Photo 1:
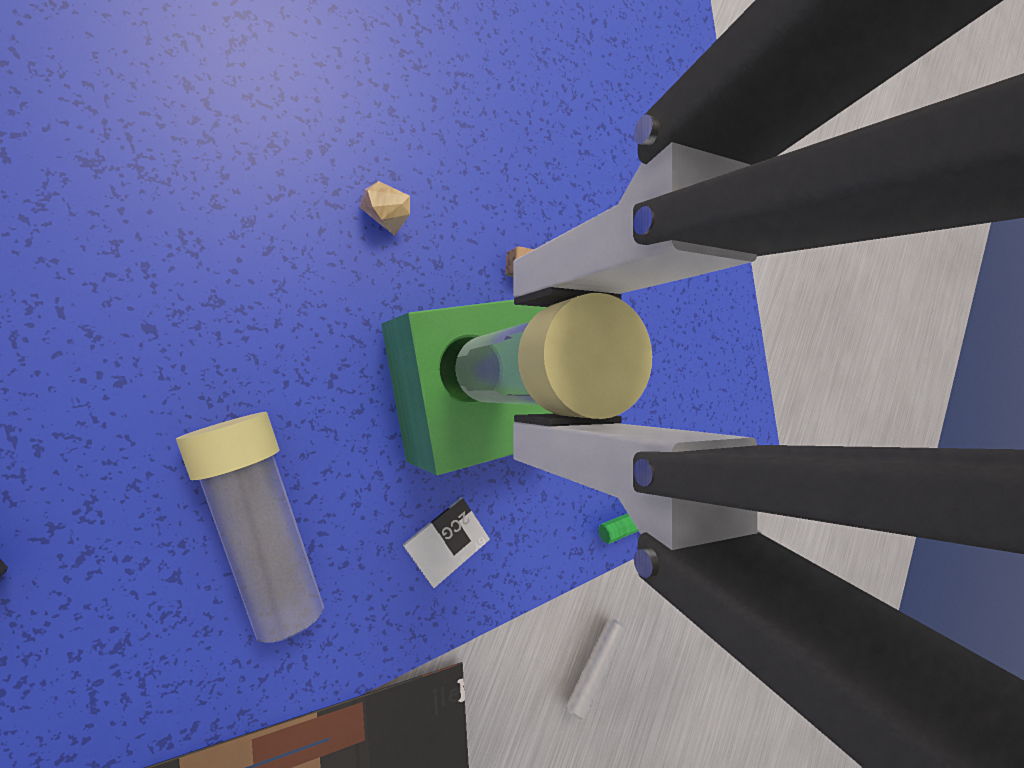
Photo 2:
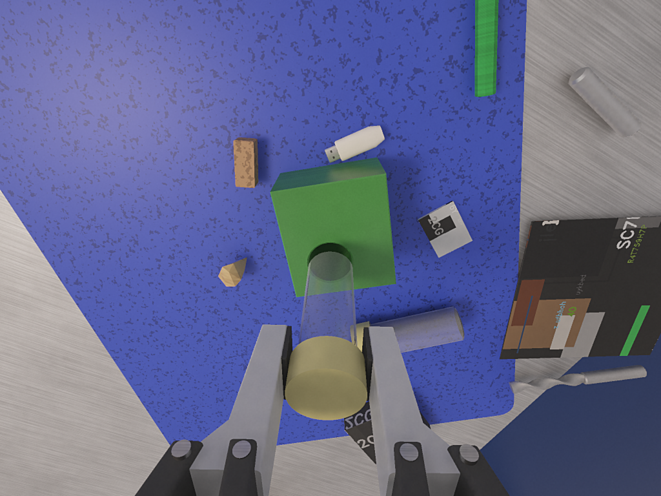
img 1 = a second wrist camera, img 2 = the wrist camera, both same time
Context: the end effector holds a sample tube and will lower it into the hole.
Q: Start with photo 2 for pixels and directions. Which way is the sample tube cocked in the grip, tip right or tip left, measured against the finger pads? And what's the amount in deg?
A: Right, 1 degree
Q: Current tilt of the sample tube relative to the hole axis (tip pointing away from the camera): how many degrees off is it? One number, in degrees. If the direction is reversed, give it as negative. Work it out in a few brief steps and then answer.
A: If it were straight, the sample tube would be seen about 30° from end-on
It's seen about 35° from end-on
Its tail end leans 35 - 30 = 5° away from the camera, so its tip points toward the camera
=> -5
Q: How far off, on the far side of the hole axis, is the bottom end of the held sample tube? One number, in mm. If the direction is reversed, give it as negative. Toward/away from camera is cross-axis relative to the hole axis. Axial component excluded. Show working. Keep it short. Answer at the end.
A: Photo 2: tip at [330, 269], hole at [330, 263]
Photo 1: tip at [486, 369], hole at [471, 369]
Let g be the gap along the axis, d the offset away from photo 2's camera, and s the offset to the right in photo 2
s ≈ 0.1 mm
In photo 2 it looks 3.3 mm out along the axis: 0.49 g + 0.87 d = 3.3
In photo 1 it looks 5.3 mm out along the axis: 0.4 g - 0.92 d - 0.05 s = 5.3
Solving: g = 9.6 mm, d = -1.6 mm
=> -1.6
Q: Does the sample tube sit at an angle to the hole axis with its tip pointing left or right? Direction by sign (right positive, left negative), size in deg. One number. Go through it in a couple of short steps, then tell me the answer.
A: Tip at [330, 269]
50 mm back along its center line: [327, 340]
If it were straight, that would be at [329, 332]
The difference has a component of 1.8 px left
At about 2.49 px/mm, that's 1.8 / 2.49 = 0.7 mm
Its tail end leans asin(0.7 / 50) = 1° that way, so its tip points right
=> 1
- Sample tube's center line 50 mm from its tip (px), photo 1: [550, 361]
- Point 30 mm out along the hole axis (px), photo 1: [509, 367]
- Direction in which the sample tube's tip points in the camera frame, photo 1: [-0.38, 0.01, 0.92]
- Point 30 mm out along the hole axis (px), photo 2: [330, 293]
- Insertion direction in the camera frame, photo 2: [0.00, -0.45, 0.90]
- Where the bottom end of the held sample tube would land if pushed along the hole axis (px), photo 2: [330, 260]
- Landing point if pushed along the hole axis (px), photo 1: [475, 369]
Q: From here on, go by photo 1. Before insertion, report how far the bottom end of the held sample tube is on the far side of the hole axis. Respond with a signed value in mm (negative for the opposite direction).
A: 1.6
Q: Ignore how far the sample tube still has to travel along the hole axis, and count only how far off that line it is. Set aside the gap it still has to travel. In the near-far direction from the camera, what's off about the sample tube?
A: It's too far from the camera.
